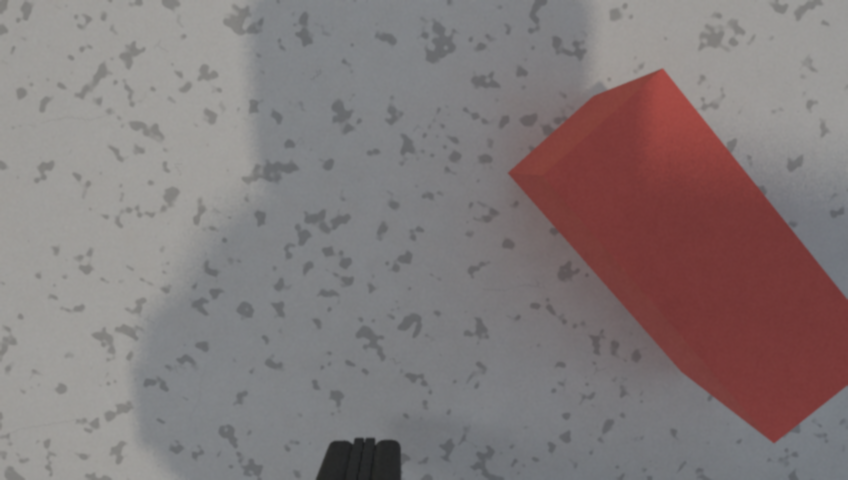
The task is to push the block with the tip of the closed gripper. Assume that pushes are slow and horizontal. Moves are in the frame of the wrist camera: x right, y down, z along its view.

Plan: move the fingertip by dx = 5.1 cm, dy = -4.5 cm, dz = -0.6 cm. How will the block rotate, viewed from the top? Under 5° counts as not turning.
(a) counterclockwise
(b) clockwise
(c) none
b

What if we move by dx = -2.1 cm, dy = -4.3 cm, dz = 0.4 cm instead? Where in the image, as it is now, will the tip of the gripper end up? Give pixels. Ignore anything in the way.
(263, 240)

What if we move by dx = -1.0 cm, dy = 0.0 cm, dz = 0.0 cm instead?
(316, 461)
